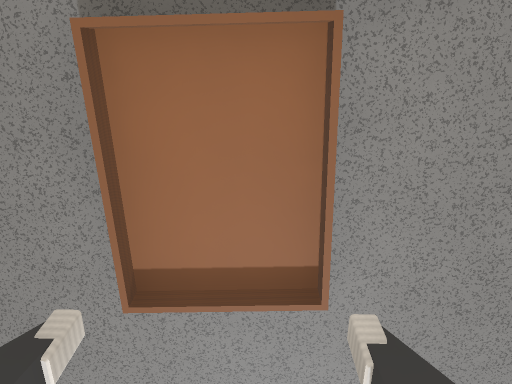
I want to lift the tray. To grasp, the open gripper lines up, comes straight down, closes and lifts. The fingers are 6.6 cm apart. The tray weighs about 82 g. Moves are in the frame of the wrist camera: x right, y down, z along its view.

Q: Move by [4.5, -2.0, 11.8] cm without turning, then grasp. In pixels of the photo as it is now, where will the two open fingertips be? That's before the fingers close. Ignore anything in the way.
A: [259, 214] and [377, 216]

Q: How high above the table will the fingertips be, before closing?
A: 0.7 cm

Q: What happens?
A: It's held firmly, and lifts cleanly.
